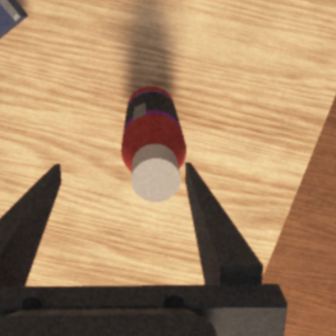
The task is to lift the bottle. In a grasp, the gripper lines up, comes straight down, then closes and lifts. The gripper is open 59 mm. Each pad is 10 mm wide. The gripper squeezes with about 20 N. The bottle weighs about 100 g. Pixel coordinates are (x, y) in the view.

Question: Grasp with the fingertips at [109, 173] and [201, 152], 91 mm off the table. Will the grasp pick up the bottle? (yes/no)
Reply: yes
